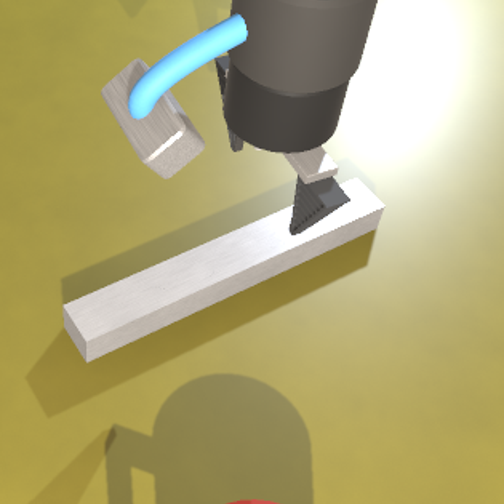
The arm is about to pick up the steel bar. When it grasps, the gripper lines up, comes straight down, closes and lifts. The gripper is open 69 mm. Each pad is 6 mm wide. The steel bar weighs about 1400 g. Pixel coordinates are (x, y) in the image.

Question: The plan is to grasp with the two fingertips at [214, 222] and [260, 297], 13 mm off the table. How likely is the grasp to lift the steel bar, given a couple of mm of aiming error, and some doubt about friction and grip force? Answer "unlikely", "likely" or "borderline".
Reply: borderline
